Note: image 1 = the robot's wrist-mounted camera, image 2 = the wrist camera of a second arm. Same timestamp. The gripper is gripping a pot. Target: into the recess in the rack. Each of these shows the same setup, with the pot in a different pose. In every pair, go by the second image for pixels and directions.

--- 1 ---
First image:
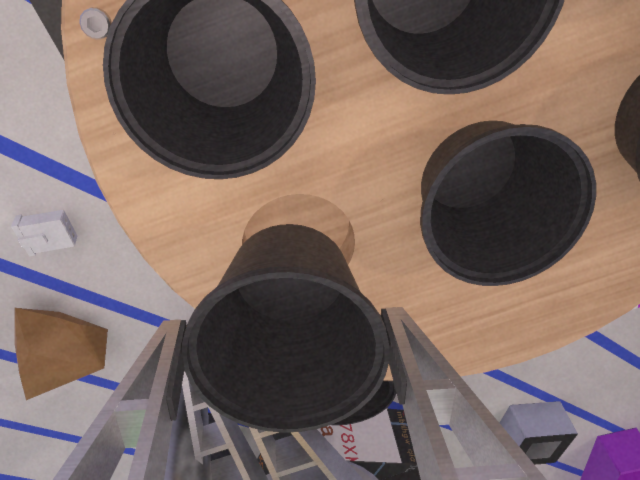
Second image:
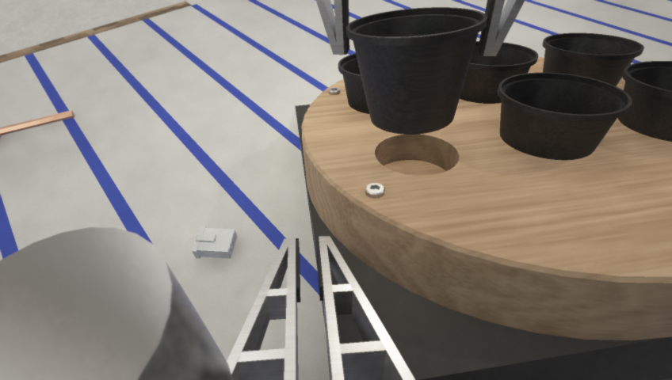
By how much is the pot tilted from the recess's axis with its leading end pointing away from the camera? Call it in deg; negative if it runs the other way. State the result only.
0

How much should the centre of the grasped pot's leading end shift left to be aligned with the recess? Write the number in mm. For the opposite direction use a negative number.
-2.9

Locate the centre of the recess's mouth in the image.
[416, 152]

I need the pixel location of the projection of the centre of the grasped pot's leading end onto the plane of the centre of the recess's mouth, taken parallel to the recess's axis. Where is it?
[408, 152]

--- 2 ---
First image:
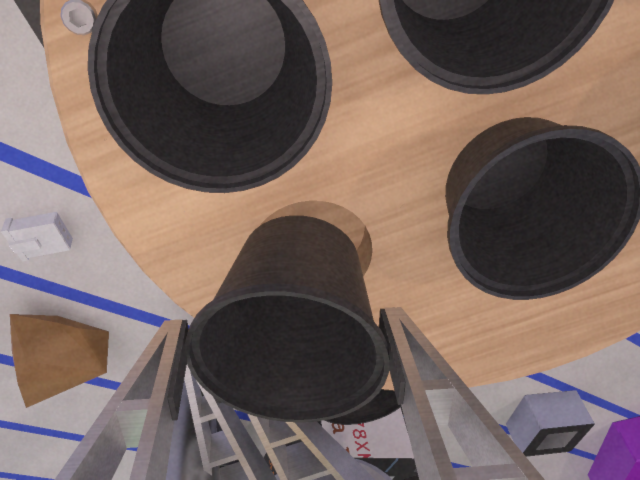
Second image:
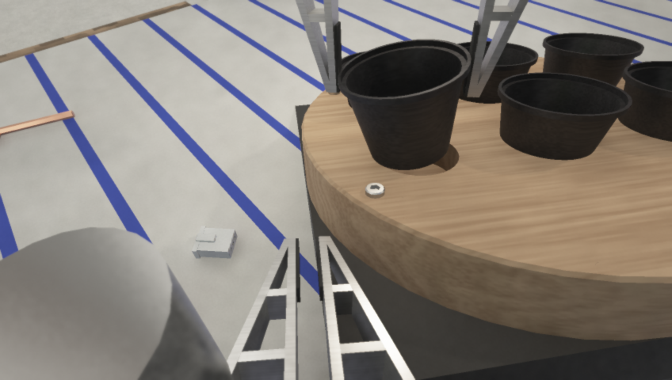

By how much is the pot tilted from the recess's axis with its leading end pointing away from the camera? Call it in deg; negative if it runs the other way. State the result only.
+7

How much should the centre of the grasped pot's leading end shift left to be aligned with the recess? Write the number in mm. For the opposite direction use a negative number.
-2.8

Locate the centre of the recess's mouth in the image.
[416, 152]

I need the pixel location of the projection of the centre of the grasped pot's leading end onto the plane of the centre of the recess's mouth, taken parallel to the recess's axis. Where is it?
[408, 152]

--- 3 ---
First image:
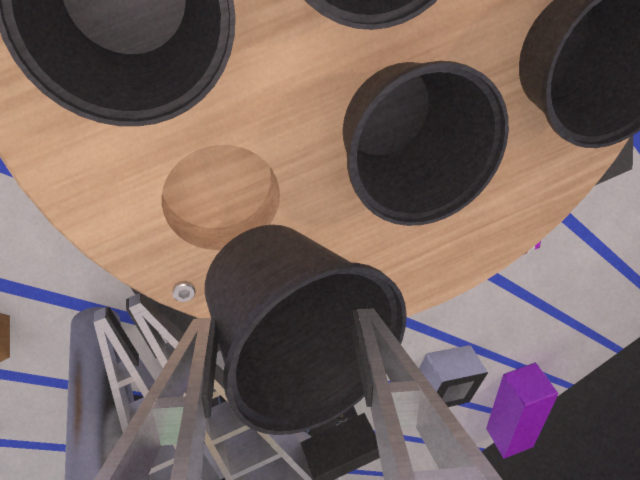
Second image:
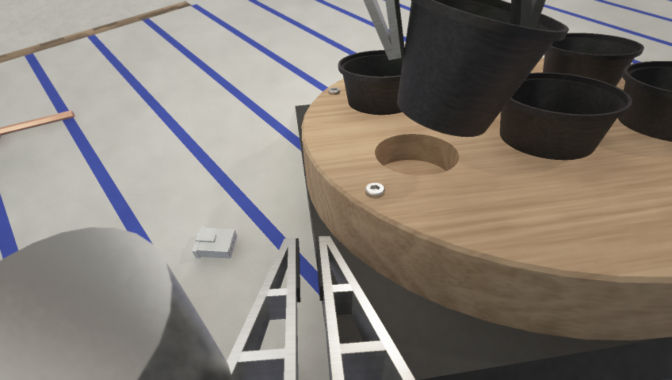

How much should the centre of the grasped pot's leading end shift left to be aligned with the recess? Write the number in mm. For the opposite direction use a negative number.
+6.7

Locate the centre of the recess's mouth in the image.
[416, 152]

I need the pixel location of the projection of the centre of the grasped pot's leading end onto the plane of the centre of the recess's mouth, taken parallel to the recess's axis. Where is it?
[433, 169]
